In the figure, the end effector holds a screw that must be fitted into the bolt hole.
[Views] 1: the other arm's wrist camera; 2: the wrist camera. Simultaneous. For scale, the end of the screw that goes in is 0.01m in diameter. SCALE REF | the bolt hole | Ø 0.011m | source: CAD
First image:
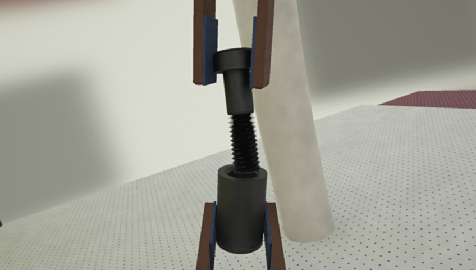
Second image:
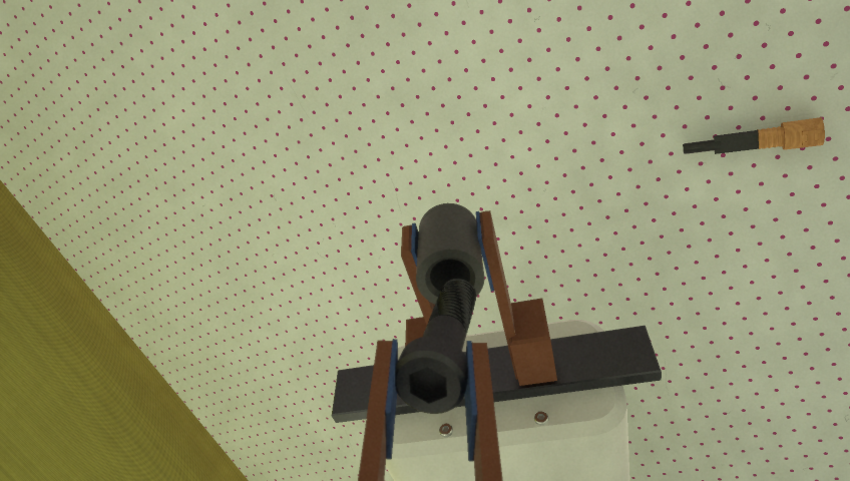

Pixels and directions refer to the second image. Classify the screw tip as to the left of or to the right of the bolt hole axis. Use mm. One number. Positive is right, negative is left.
2.1
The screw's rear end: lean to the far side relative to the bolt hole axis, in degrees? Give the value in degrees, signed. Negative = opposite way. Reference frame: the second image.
-8
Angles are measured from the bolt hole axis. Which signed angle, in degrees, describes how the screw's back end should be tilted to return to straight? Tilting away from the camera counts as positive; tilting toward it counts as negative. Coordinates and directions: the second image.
+8°
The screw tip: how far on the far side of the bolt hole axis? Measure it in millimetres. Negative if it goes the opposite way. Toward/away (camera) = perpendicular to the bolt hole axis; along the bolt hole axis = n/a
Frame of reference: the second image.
3.8
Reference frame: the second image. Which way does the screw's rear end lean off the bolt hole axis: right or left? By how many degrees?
10 deg left
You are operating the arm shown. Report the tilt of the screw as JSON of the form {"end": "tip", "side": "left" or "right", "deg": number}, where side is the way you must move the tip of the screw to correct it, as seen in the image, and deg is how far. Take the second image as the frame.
{"end": "tip", "side": "left", "deg": 10}
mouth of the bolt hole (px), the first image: (242, 171)
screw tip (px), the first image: (247, 171)
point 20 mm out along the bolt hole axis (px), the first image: (245, 118)
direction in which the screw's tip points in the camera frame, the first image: [0.11, 0.99, 0.09]
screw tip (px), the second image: (458, 294)
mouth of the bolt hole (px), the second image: (450, 279)
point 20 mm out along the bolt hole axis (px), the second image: (451, 323)
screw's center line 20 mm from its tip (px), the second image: (446, 330)
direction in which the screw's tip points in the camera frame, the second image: [0.20, -0.36, 0.91]
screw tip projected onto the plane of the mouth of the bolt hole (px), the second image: (458, 290)
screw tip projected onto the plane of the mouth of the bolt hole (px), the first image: (246, 175)
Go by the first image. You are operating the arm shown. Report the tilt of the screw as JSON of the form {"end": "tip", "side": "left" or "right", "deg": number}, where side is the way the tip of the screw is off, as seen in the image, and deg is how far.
{"end": "tip", "side": "right", "deg": 9}
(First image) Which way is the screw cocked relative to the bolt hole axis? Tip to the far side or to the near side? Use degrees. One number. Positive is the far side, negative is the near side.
-9
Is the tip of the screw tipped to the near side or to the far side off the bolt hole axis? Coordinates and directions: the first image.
near side
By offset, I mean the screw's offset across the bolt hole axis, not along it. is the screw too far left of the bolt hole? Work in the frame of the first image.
no
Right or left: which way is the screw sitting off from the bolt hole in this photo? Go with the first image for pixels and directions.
right
